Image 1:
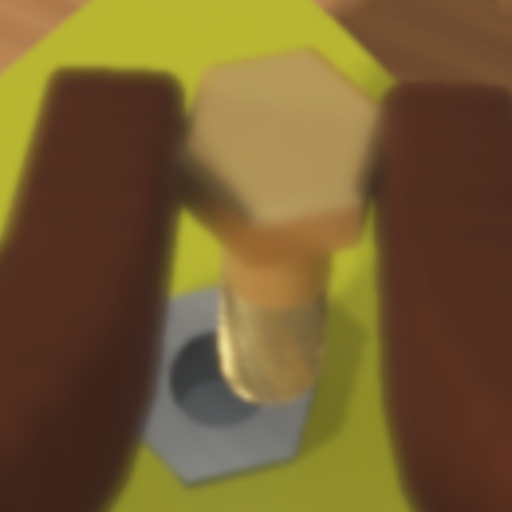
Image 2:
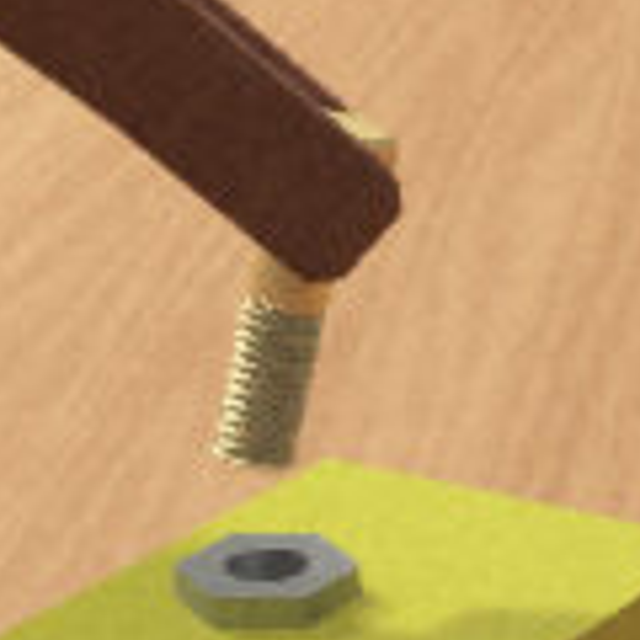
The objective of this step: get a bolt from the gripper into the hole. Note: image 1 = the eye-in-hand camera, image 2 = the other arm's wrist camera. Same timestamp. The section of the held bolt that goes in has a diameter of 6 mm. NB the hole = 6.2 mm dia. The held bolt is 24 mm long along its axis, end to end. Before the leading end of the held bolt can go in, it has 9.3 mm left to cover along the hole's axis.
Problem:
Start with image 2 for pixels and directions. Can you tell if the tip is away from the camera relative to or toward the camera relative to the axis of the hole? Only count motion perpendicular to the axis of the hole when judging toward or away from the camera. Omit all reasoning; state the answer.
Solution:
Toward
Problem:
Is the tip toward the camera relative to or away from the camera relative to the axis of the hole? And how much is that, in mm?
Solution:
3.2 mm toward
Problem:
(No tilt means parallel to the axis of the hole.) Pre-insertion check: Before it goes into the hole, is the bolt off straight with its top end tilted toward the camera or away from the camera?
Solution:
Its top end is tilted 2° away from the camera.
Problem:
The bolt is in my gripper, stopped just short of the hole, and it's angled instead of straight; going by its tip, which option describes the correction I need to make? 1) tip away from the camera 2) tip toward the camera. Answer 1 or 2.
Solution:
1
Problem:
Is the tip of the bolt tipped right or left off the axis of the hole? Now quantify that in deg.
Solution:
13 deg left
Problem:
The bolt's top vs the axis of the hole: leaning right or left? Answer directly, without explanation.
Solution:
Right
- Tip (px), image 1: (272, 360)
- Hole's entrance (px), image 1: (219, 378)
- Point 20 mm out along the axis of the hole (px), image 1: (219, 291)
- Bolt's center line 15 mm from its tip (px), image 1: (278, 225)
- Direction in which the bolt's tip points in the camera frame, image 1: [-0.08, 0.54, 0.84]
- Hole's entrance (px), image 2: (266, 564)
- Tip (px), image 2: (254, 458)
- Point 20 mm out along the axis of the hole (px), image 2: (255, 295)
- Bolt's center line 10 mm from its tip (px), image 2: (281, 320)
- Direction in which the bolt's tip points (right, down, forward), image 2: [-0.21, 0.93, 0.31]
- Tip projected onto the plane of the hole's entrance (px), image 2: (259, 582)
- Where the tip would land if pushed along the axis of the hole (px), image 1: (268, 395)
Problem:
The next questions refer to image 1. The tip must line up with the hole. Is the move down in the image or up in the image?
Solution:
Up
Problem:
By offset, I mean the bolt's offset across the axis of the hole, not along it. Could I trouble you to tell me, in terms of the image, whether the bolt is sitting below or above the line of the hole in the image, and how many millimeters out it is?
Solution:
Below, 1.0 mm
